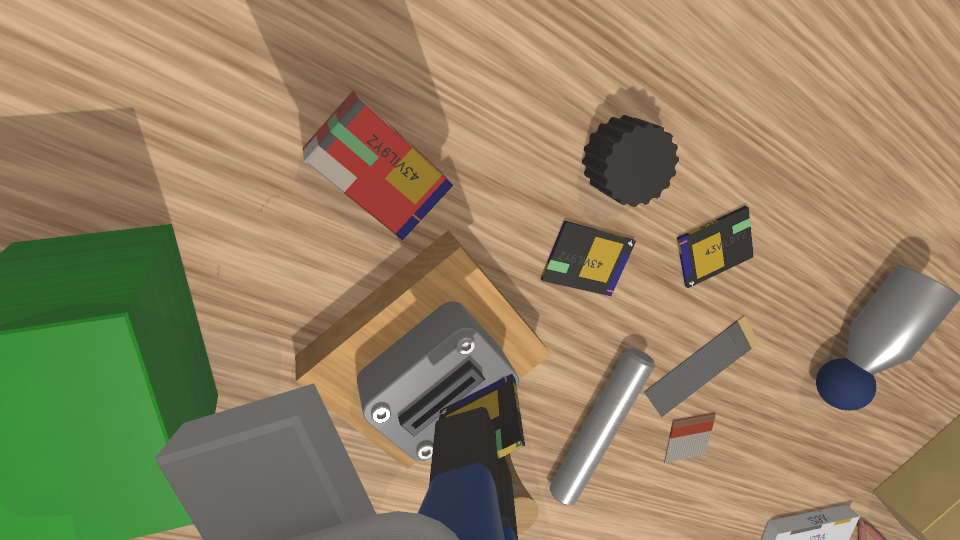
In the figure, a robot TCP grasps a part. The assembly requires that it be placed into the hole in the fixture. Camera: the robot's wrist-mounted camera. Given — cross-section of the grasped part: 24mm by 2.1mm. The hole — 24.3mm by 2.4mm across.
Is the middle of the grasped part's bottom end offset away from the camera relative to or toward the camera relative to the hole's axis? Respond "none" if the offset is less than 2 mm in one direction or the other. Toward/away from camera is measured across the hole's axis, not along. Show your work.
Leading end at [477, 394], hole at [443, 402]
Gap along the axis ≈ 12.4 mm
Pushed straight in, it lands at [465, 370]
Its miss has a component of 19.8 px toward the camera
Scale that way ≈ 2.56 px/mm
Offset = 19.8 / 2.56 = 7.7 mm
Answer: Toward
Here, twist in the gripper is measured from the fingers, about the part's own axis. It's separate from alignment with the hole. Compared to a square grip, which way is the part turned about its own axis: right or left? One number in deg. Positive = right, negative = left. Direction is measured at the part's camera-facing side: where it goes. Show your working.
Across its leading end, its midline runs from [441, 412] to [513, 375]
Square in the fingers, that would run from [438, 405] to [517, 382]
So it's rolled about 12° left
Answer: -12
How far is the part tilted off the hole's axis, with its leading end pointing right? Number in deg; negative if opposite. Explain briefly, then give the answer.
Leading end at [477, 394]
10 mm back along its center line: [477, 413]
If it were straight, that would be at [487, 415]
The difference has a component of 8.3 px left
At about 3.67 px/mm, that's 8.3 / 3.67 = 2.3 mm
Its tail end leans asin(2.3 / 10) = 13° that way, so its leading end points right
Answer: 13
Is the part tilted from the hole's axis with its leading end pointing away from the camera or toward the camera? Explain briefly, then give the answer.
Leading end at [477, 394]
10 mm back along its center line: [477, 413]
If it were straight, that would be at [487, 415]
The difference has a component of 5.3 px toward the camera
At about 2.79 px/mm, that's 5.3 / 2.79 = 1.9 mm
Its tail end leans asin(1.9 / 10) = 11° that way, so its leading end points away from the camera
Answer: Away
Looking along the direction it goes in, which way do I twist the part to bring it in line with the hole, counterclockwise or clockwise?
Twist it 7° counterclockwise.
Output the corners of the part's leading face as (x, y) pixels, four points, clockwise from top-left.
[439, 409], [511, 373], [515, 378], [443, 415]
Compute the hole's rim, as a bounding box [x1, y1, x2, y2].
[410, 376, 475, 429]
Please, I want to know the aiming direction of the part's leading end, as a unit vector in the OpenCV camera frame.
[-0.01, -0.32, 0.95]
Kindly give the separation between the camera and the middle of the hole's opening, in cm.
18.7 cm
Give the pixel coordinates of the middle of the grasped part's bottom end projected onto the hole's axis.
[453, 428]
